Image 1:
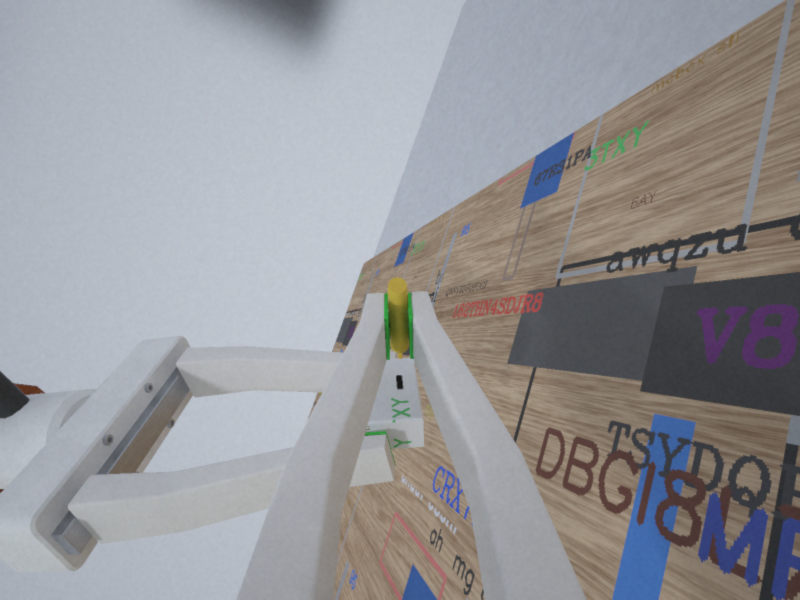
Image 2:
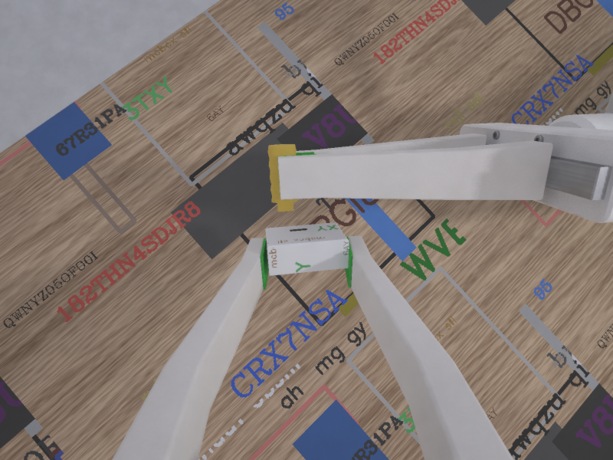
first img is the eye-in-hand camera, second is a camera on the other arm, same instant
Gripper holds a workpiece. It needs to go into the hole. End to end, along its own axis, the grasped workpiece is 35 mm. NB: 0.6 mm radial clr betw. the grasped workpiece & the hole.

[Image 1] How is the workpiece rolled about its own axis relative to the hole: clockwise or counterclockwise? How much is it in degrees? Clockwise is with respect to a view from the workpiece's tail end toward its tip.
0 deg
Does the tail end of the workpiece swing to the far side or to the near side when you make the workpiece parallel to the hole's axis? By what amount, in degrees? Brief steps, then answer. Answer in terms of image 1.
If it were straight, the workpiece would be seen about 53° from end-on
It's seen about 53° from end-on
Its tail end leans 53 - 53 = 0°
Answer: 0 deg
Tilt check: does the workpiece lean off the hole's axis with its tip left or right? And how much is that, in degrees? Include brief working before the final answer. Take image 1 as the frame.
Tip at (399, 353)
30 mm back along its center line: (397, 295)
If it were straight, that would be at (397, 295)
The difference has a component of 0.0 px right
At about 2.42 px/mm, that's 0.0 / 2.42 = 0.0 mm
Its tail end leans asin(0.0 / 30) = 0° that way
Answer: 0 deg
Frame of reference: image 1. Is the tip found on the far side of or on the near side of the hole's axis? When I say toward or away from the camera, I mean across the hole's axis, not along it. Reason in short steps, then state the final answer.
Image 1: tip at (399, 353), hole at (399, 382)
Image 2: tip at (285, 210), hole at (298, 229)
Let g be the gap along the axis, d the offset away from image 1's camera, and s the offset to the right in image 1
s ≈ 0.6 mm
In image 1 it looks 12.7 mm out along the axis: 0.76 g + 0.65 d = 12.7
In image 2 it looks -6.4 mm across the axis (right is positive): -1.0 d - 0.06 s = -6.4
Solving: g = 11.3 mm, d = 6.4 mm
Answer: far side
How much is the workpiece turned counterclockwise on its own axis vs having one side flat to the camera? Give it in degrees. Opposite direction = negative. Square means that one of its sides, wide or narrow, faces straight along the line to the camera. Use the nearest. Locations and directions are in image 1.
2
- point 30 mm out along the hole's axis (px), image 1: (397, 326)
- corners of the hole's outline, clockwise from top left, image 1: (395, 375), (402, 374), (403, 389), (396, 389)
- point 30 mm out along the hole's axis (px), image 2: (295, 175)
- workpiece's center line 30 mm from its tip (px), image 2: (282, 154)
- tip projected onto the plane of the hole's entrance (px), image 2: (286, 230)
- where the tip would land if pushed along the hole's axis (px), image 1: (400, 372)
